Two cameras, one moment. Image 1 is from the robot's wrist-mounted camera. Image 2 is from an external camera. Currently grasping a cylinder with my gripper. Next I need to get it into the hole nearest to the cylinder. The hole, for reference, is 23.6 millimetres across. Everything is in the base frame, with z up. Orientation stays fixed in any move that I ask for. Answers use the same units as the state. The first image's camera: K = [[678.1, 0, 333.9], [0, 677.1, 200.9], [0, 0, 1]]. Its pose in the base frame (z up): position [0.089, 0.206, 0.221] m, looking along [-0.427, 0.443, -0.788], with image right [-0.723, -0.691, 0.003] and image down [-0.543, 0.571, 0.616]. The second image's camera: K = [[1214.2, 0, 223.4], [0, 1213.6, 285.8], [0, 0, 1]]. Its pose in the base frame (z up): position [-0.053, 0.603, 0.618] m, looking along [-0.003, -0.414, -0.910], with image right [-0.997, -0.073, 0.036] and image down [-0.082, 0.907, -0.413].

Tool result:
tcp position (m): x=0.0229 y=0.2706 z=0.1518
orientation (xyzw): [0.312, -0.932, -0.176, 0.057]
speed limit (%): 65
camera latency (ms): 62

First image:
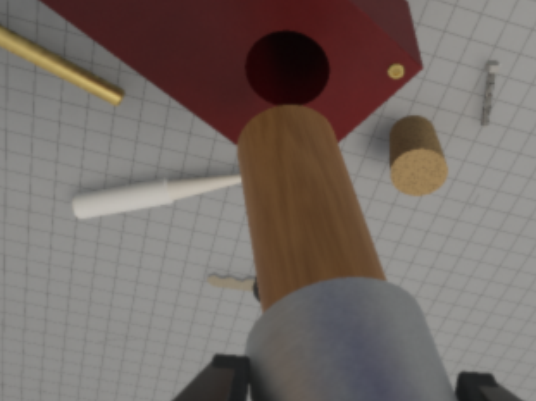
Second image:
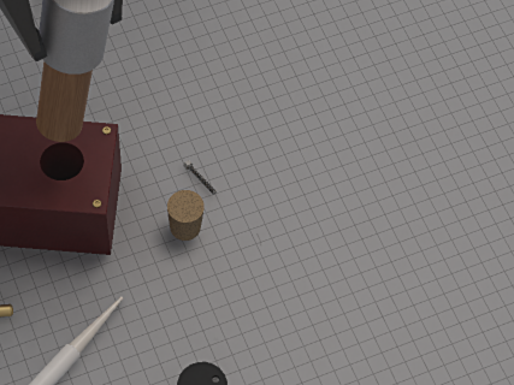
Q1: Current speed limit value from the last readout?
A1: 65%
